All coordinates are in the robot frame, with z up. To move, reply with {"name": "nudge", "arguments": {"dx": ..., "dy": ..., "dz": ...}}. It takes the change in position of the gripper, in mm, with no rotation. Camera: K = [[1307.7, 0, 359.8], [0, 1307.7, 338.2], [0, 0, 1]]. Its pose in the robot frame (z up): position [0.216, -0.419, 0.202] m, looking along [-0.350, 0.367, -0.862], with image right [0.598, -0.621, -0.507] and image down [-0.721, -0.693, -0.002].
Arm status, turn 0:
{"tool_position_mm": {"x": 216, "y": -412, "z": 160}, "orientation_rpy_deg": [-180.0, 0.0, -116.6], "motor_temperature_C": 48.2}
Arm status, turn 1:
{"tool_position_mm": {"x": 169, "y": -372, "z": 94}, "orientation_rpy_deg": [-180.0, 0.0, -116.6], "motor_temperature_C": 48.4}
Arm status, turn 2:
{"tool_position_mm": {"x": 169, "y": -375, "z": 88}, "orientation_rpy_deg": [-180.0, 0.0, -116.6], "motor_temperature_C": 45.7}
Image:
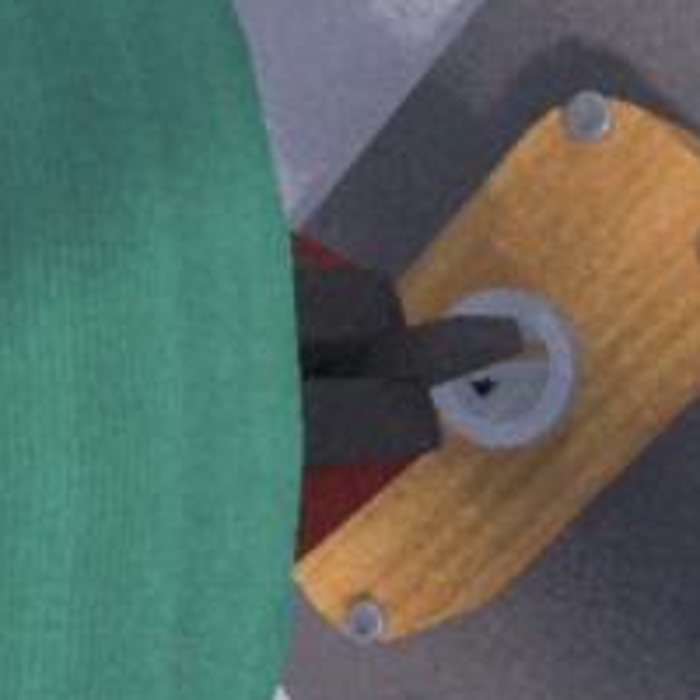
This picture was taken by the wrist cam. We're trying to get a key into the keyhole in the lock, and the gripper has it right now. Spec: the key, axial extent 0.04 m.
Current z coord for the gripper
88 mm
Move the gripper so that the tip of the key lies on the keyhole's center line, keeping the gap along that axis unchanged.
{"name": "nudge", "arguments": {"dx": -6, "dy": 5, "dz": 0}}
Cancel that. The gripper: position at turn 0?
{"x": 216, "y": -412, "z": 160}
